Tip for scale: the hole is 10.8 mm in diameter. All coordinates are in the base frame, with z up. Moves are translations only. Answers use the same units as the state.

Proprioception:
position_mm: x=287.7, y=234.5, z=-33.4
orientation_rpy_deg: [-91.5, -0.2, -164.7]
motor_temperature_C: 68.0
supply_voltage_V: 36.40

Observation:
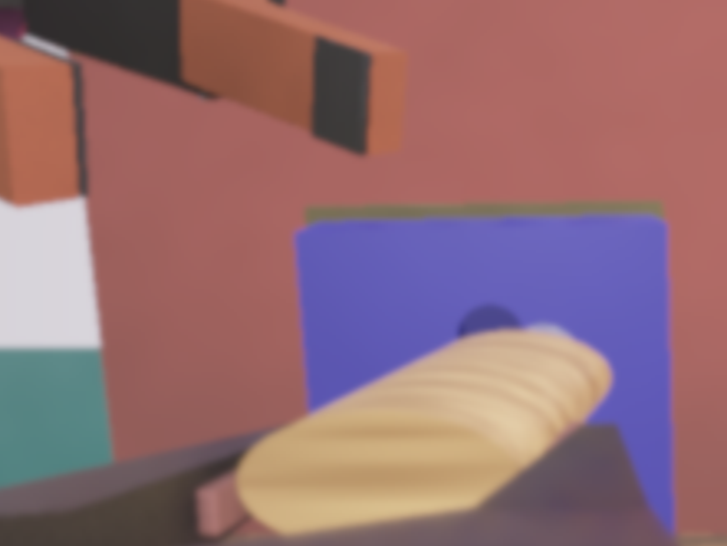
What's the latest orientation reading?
[-91.5, -0.2, -164.7]
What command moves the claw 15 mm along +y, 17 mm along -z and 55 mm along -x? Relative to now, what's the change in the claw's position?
x=-55.0, y=15.0, z=-17.0
